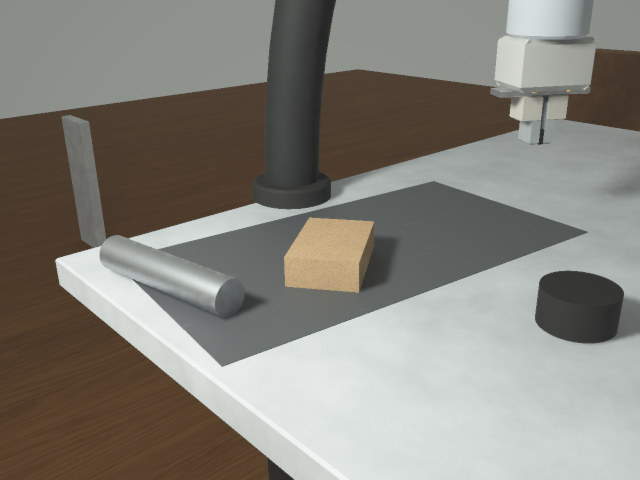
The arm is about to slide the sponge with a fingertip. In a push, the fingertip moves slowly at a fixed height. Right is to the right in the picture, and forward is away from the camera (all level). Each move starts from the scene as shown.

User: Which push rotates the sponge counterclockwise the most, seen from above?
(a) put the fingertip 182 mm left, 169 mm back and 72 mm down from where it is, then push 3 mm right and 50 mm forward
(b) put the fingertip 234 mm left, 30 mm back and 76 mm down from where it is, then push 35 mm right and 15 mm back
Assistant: (a)

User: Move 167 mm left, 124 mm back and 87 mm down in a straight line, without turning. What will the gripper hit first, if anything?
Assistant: The sponge

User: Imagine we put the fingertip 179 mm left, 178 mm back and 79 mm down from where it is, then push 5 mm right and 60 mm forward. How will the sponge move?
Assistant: It slides, and turns counterclockwise by about 20° (seen from above).

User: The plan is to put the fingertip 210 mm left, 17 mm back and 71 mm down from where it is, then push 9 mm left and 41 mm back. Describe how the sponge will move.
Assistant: It slides, and turns counterclockwise by about 15° (seen from above).

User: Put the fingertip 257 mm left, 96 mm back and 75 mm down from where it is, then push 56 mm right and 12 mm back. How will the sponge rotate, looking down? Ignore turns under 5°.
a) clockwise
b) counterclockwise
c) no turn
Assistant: b

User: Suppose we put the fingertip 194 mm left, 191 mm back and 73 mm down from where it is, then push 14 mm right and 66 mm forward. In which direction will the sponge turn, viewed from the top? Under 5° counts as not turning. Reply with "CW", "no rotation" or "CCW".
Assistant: CCW

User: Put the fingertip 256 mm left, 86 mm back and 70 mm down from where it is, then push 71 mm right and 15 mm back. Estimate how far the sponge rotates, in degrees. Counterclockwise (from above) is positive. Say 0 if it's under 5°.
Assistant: 25

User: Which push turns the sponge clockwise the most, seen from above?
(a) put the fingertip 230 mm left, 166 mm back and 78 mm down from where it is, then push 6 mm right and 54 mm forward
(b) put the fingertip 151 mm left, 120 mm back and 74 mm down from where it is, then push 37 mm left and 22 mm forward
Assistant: (a)
